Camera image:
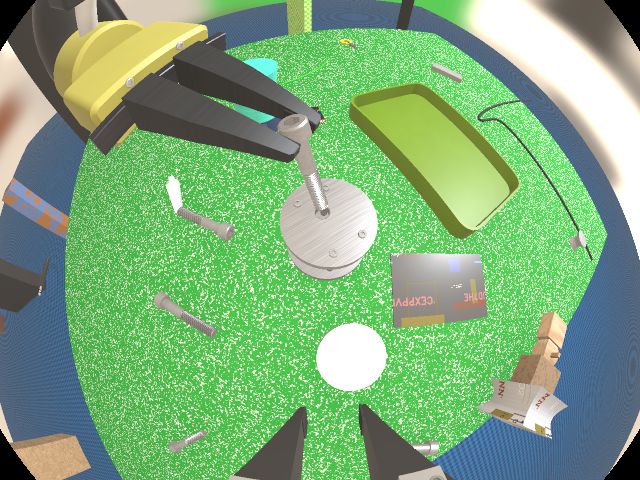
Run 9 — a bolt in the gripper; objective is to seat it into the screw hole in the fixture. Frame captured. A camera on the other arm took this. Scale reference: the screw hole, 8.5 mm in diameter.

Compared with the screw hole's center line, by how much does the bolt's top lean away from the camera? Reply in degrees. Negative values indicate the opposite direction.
+9
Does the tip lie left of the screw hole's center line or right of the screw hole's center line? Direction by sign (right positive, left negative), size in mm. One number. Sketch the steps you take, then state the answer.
Tip at [321, 205], screw hole at [322, 211]
Gap along the axis ≈ 5.7 mm
Pushed straight in, it lands at [321, 210]
Its miss has a component of 1.1 px left
Scale that way ≈ 1.74 px/mm
Offset = 1.1 / 1.74 = 0.6 mm
So: -0.6
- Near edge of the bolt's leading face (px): [320, 210]
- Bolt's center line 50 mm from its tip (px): [295, 131]
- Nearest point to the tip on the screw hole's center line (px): [322, 207]
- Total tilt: 16°
